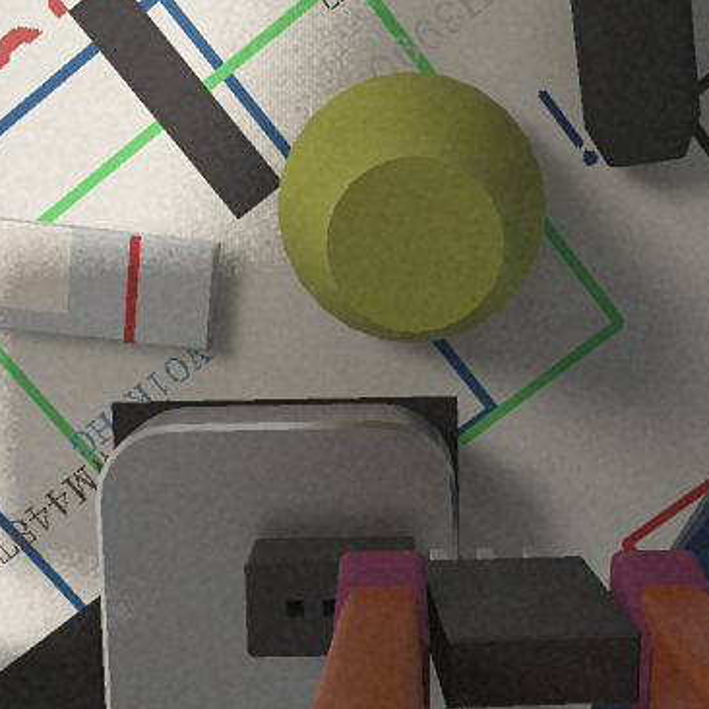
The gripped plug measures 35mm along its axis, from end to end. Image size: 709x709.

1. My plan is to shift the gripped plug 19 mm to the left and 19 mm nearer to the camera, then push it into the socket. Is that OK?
No. That move goes the wrong way. Swing the gripped plug's back end 5° to the left, pivoting on its tip. Move the gripped plug 19 mm to the left and 19 mm further from the camera. Then guide it straight in.
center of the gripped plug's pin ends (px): [483, 555]
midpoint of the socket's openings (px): [331, 608]
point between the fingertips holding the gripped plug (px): [516, 596]
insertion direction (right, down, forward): [0.00, -0.13, 0.99]
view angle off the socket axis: 18°

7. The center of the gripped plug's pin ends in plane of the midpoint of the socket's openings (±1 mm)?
no
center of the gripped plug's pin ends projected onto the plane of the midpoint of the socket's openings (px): [465, 476]
